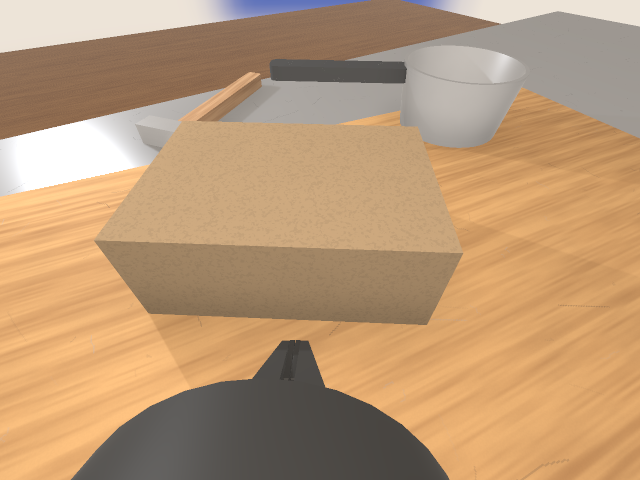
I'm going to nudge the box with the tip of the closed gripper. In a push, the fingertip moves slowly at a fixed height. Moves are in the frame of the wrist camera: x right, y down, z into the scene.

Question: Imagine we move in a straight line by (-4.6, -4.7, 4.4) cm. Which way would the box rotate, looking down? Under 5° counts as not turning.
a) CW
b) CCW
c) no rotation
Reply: a

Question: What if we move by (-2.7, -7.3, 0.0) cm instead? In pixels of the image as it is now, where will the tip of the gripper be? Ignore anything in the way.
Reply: (235, 189)

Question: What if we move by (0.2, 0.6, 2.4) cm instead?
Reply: (301, 346)

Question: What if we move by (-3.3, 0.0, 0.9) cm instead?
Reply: (229, 344)

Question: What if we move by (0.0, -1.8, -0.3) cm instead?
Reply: (295, 311)

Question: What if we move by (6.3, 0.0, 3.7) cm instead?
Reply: (410, 328)

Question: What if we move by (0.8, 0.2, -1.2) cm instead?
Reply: (312, 365)
